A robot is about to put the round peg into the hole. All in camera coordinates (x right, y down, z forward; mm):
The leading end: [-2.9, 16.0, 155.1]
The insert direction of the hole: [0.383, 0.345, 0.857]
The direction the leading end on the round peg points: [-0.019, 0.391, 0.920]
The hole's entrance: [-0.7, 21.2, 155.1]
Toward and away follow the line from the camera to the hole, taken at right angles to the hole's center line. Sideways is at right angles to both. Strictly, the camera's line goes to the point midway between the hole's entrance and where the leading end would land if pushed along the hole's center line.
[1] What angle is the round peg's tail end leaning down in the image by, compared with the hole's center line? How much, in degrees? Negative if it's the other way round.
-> -14

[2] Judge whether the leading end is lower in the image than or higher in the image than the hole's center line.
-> higher

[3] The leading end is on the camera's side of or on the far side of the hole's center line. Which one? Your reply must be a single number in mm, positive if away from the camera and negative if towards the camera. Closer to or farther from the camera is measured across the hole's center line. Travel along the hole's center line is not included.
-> +3.8

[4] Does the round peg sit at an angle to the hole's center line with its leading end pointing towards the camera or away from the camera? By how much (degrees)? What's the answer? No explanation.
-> away, 19°
